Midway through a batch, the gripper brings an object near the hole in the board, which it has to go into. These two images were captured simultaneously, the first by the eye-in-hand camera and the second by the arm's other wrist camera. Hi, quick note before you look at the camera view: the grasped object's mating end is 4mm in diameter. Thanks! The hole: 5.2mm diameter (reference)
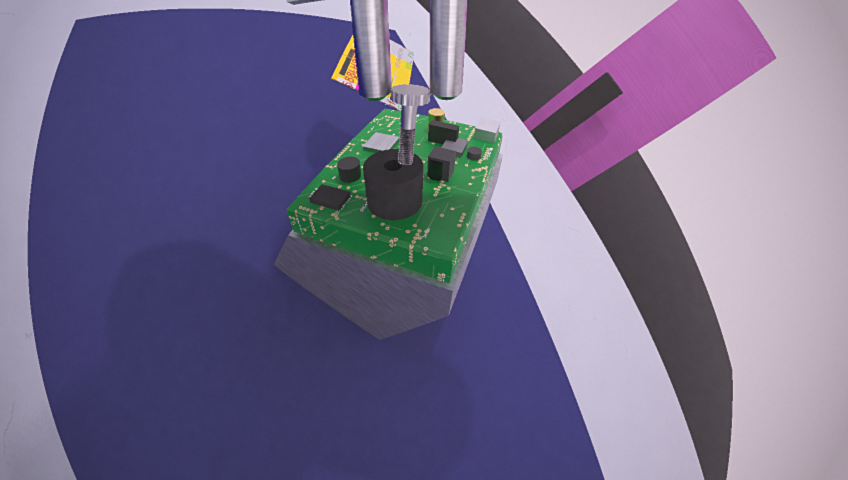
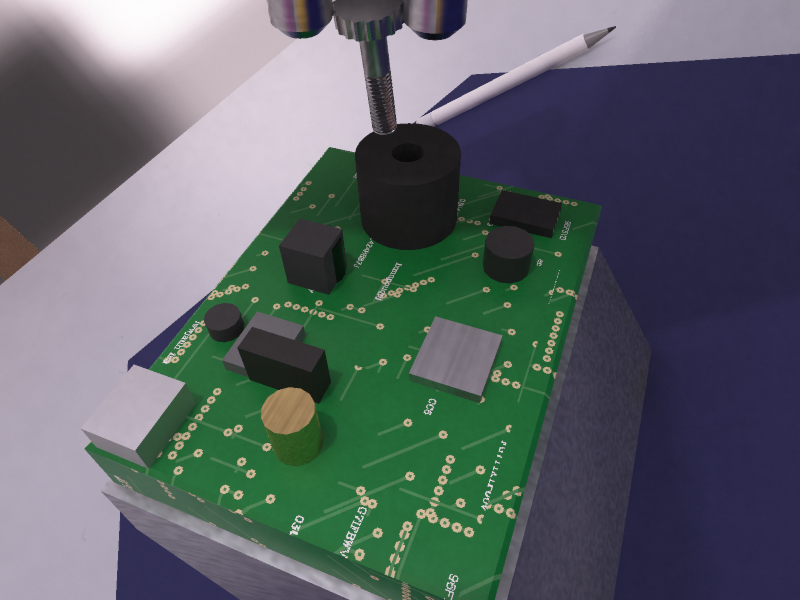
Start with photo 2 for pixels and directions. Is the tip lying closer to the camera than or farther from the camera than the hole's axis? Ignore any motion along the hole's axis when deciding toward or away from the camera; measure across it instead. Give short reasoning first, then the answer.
Photo 2: tip at [384, 127], hole at [407, 152]
Photo 1: tip at [405, 162], hole at [393, 165]
Let g be the gap along the axis, d the offset away from photo 2's camera, and s the offset to the right in photo 2
s ≈ -3.5 mm
In photo 2 it looks 3.9 mm out along the axis: 0.82 g + 0.57 d + 0.01 s = 3.9
In photo 1 it looks 0.7 mm out along the axis: 0.81 g - 0.58 d + 0.03 s = 0.7
Solving: g = 2.9 mm, d = 2.7 mm
So: farther

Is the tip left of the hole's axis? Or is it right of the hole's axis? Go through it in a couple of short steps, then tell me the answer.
Tip at [384, 127], hole at [407, 152]
Gap along the axis ≈ 3.0 mm
Pushed straight in, it lands at [385, 143]
Its miss has a component of 21.7 px left
Scale that way ≈ 6.21 px/mm
Offset = 21.7 / 6.21 = 3.5 mm
So: left

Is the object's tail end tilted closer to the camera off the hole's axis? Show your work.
If it were straight, the object would be seen about 58° from end-on
It's seen about 52° from end-on
Its tail end leans 58 - 52 = 6° closer to the camera, so its tip points farther from the camera
So: yes

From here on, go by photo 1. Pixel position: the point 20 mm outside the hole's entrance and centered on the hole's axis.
[390, 100]

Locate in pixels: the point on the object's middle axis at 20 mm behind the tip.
[410, 90]

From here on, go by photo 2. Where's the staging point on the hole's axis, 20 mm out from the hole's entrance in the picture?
[405, 26]

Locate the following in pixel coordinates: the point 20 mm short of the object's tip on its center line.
[368, 4]

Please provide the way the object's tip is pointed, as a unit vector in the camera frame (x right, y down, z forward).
[0.09, 0.57, 0.82]

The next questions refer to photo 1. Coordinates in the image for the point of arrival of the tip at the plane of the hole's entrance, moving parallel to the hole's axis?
[405, 170]

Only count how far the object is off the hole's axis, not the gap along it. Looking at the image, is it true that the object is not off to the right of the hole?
No

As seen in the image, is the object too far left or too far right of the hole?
Too far right
